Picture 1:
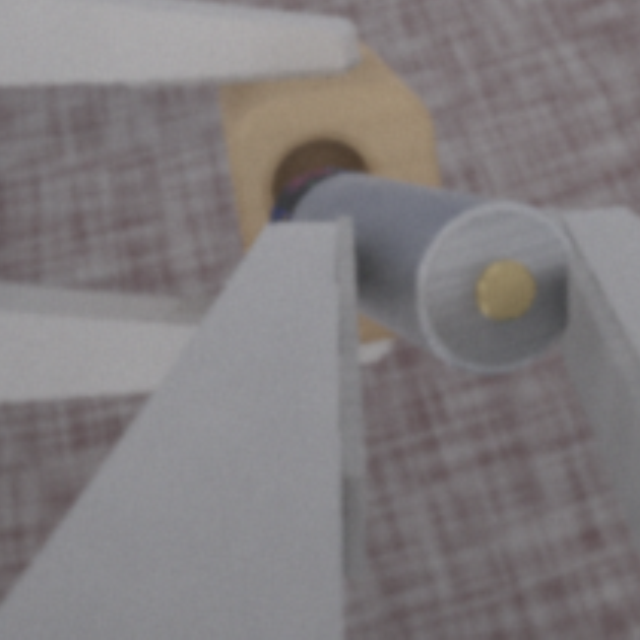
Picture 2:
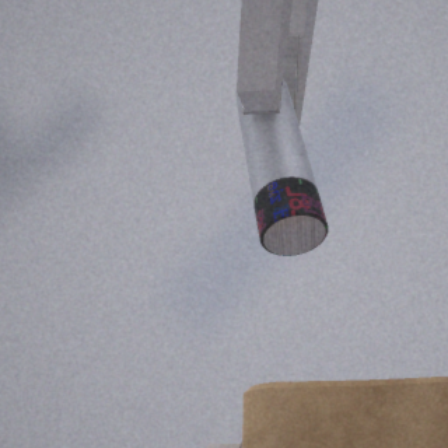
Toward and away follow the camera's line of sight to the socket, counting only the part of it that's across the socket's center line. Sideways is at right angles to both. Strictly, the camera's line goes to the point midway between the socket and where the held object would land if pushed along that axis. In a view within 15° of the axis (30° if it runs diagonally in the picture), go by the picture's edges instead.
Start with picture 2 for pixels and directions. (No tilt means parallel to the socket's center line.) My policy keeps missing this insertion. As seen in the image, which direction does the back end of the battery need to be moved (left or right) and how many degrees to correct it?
Right, 10.4 degrees
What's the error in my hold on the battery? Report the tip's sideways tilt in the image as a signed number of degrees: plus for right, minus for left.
10.4°
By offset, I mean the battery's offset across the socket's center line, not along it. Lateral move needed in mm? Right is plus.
5.4 mm
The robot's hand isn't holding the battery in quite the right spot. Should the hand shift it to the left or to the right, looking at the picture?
It should shift it to the right.
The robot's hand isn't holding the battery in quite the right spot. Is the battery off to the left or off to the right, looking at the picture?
It's off to the left.
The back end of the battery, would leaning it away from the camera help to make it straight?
No
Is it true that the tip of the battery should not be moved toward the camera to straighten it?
Yes
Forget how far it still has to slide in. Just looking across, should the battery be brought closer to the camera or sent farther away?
farther away
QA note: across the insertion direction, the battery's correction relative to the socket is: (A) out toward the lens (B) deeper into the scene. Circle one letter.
B
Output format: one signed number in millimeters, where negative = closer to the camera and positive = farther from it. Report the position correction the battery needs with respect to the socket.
3.1
